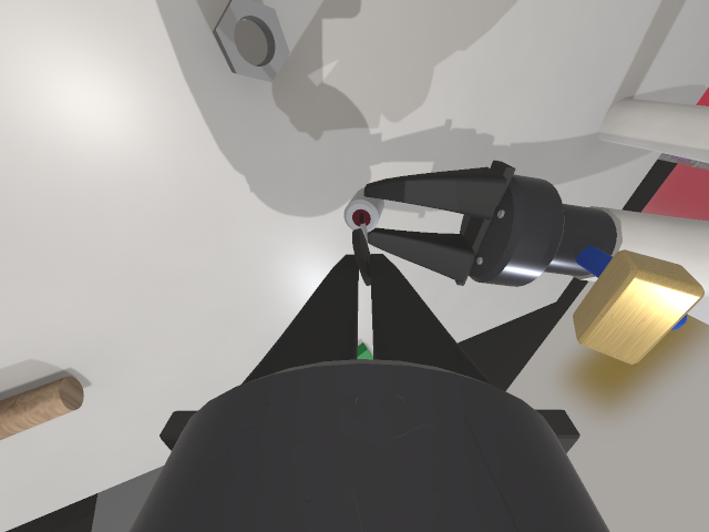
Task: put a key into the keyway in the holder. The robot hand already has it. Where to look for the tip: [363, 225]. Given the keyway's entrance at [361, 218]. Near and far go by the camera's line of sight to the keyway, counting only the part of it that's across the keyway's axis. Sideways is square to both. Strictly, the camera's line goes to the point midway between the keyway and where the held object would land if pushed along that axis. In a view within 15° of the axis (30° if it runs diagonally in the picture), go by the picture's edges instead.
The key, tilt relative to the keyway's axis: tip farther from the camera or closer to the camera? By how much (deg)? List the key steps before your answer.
Tip at [363, 225]
50 mm back along its center line: [364, 271]
If it were straight, that would be at [341, 270]
The difference has a component of 7.9 px closer to the camera
At about 1.78 px/mm, that's 7.9 / 1.78 = 4.4 mm
Its rear end leans asin(4.4 / 50) = 5° that way, so its tip points farther from the camera
=> 5° farther

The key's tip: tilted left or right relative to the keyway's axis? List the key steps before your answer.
Tip at [363, 225]
50 mm back along its center line: [364, 271]
If it were straight, that would be at [341, 270]
The difference has a component of 20.3 px right
At about 2.21 px/mm, that's 20.3 / 2.21 = 9.2 mm
Its rear end leans asin(9.2 / 50) = 11° that way, so its tip points left
=> Left

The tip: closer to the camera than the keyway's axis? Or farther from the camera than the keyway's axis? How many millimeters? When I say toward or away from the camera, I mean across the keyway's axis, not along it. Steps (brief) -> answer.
Tip at [363, 225], keyway at [361, 218]
Gap along the axis ≈ 10.3 mm
Pushed straight in, it lands at [367, 218]
Its miss has a component of 2.5 px closer to the camera
Scale that way ≈ 1.43 px/mm
Offset = 2.5 / 1.43 = 1.7 mm
=> 1.7 mm closer
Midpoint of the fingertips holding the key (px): [364, 259]
